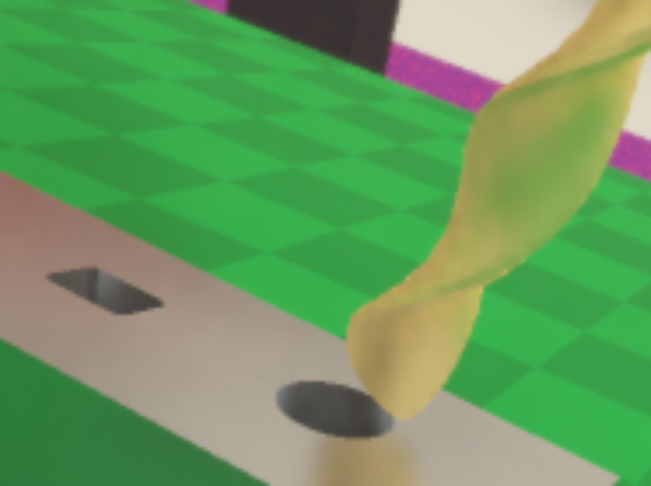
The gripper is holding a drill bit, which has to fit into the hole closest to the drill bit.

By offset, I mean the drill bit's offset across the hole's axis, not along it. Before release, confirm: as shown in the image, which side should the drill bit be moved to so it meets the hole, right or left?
Left
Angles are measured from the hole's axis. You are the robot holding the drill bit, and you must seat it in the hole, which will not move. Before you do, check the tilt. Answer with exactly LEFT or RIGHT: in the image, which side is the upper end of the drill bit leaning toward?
RIGHT
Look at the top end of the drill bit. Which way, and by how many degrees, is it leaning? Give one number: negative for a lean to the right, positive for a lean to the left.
-12.9°
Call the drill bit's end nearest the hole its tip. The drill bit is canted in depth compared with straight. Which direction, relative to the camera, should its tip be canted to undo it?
Toward the camera
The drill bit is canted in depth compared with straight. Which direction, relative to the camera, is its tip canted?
Away from the camera
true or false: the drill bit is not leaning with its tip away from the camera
false
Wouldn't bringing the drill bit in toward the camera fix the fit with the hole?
Yes
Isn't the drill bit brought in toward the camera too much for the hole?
No
